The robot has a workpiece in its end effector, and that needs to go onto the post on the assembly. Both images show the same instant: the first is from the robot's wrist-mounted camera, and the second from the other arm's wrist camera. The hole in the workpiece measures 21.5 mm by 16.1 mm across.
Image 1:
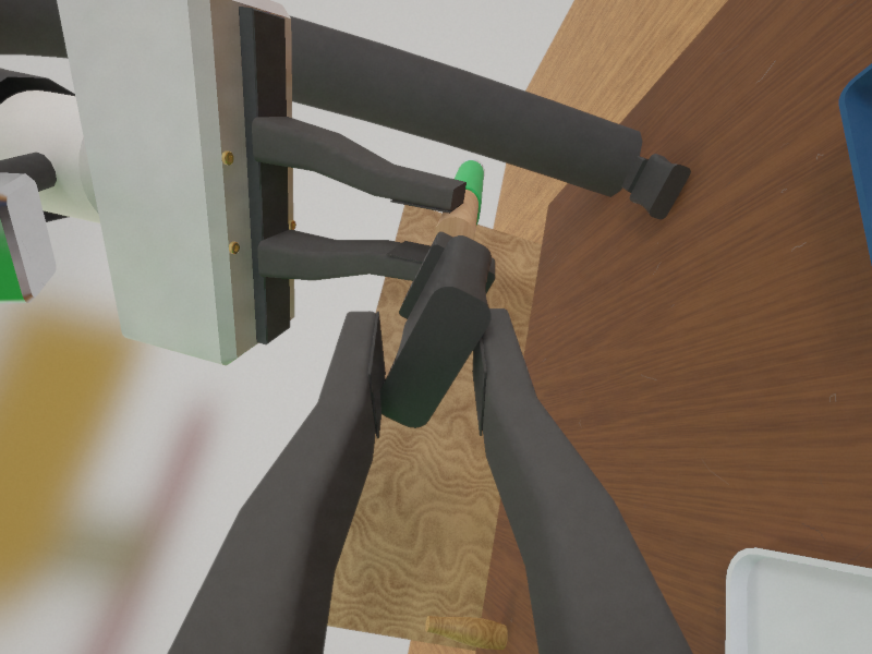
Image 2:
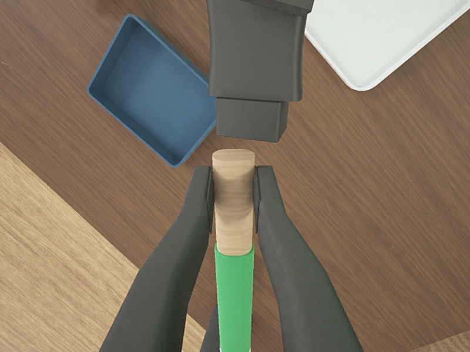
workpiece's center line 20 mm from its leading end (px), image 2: (254, 84)
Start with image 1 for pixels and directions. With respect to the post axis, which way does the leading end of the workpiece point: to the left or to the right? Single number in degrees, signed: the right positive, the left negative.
0.2
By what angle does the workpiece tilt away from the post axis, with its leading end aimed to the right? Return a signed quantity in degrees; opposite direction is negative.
0.2
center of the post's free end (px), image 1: (453, 244)
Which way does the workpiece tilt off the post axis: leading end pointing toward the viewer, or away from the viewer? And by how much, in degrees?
0.2° toward
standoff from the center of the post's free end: 11 mm
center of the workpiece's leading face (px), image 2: (252, 131)
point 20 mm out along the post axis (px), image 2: (233, 111)
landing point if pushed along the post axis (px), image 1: (452, 268)
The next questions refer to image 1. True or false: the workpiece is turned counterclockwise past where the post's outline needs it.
False
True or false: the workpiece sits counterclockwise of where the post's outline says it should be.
False.
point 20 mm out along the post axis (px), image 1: (448, 262)
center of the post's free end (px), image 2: (233, 154)
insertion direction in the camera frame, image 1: [0.10, -0.43, 0.90]
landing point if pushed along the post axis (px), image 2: (252, 154)
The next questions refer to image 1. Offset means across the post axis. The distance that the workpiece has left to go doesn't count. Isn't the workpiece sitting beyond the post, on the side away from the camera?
Yes
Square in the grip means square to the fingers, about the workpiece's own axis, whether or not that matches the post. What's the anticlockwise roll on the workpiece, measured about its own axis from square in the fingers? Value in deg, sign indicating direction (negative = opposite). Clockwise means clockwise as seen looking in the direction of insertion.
-27.3
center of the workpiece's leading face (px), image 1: (449, 278)
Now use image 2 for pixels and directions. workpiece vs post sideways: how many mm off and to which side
9 mm, right
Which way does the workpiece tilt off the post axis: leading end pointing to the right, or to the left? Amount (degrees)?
0.2° left
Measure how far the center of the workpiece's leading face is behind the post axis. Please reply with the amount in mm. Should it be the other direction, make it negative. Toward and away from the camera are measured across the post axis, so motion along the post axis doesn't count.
1
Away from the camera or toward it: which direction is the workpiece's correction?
Toward the camera.
